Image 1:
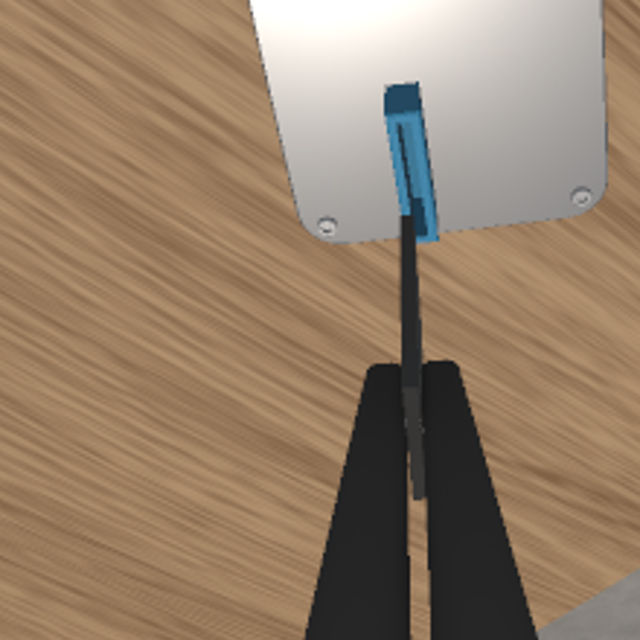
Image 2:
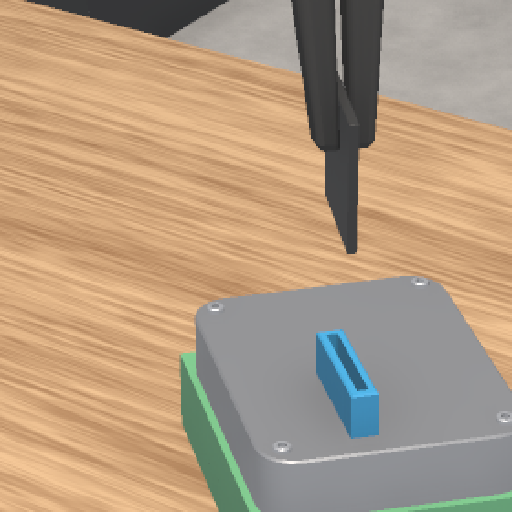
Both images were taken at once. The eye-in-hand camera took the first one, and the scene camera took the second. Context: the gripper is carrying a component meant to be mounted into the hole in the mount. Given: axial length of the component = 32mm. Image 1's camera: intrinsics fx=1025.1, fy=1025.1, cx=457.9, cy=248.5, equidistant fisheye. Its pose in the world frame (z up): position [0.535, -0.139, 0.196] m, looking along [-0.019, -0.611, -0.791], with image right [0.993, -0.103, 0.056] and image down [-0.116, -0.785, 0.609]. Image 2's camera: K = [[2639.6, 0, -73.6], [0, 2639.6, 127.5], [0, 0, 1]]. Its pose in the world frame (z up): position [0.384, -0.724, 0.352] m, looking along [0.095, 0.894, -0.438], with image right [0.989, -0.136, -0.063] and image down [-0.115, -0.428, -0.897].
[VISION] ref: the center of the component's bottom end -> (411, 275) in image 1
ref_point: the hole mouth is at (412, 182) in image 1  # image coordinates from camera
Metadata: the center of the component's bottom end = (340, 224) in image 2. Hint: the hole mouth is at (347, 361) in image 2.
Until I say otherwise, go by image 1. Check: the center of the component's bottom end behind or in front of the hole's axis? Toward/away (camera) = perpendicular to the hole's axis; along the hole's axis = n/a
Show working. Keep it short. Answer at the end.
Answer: Image 1: leading end at (411, 275), hole at (412, 182)
Image 2: leading end at (340, 224), hole at (347, 361)
Let g be the gap along the axis, d the offset away from image 1's camera, and s the offset to the right in image 1
s ≈ -0.8 mm
In image 1 it looks 14.0 mm out along the axis: 0.56 g + 0.83 d = 14.0
In image 2 it looks 29.5 mm out along the axis: 0.85 g - 0.51 d + 0.09 s = 29.5
Solving: g = 32.0 mm, d = -4.7 mm
Final answer: In front

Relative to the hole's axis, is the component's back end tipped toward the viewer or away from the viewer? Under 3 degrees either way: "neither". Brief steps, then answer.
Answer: If it were straight, the component would be seen about 39° from end-on
It's seen about 44° from end-on
Its back end leans 44 - 39 = 5° away from the viewer, so its leading end points toward the viewer
Final answer: Away

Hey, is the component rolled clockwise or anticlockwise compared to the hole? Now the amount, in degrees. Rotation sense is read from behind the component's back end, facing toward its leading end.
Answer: Clockwise, 5 degrees

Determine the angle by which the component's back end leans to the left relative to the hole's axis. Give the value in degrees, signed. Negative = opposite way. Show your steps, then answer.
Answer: Leading end at (411, 275)
30 mm back along its center line: (415, 436)
If it were straight, that would be at (416, 424)
The difference has a component of 1.4 px to the left
At about 7.81 px/mm, that's 1.4 / 7.81 = 0.2 mm
Its back end leans asin(0.2 / 30) = 0° that way
Final answer: 0

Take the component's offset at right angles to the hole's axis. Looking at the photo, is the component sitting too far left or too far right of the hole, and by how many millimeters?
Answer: Too far left, 0.8 mm
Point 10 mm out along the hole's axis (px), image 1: (414, 214)
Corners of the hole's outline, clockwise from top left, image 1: (396, 123), (411, 122), (428, 236), (414, 237)
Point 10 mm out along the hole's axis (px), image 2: (347, 322)
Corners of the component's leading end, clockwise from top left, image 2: (325, 195), (334, 194), (356, 254), (347, 254)
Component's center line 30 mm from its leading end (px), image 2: (342, 104)
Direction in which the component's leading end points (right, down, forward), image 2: [0.07, 0.86, 0.51]
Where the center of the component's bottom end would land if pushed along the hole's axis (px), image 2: (339, 351)
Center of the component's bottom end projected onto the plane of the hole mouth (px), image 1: (407, 160)
